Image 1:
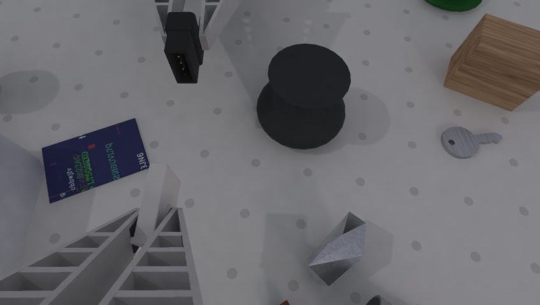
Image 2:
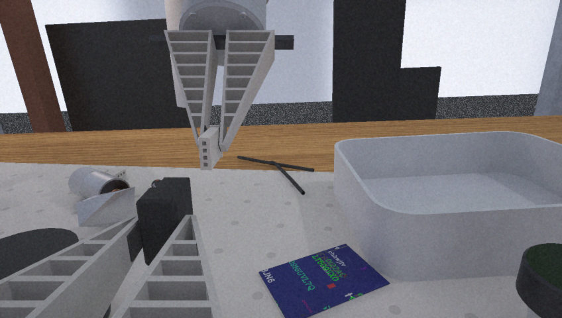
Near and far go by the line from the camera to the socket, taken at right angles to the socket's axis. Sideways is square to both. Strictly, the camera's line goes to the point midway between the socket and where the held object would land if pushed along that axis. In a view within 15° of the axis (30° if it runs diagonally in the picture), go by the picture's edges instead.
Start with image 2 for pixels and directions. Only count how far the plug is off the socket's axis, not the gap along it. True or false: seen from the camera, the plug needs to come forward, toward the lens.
False
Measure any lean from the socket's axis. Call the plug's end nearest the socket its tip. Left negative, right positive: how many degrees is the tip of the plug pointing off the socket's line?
-3°
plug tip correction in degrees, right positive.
3
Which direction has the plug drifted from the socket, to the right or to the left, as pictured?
It has drifted to the left.
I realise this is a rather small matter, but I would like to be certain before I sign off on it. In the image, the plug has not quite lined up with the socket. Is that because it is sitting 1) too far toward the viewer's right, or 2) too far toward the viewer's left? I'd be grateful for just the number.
2
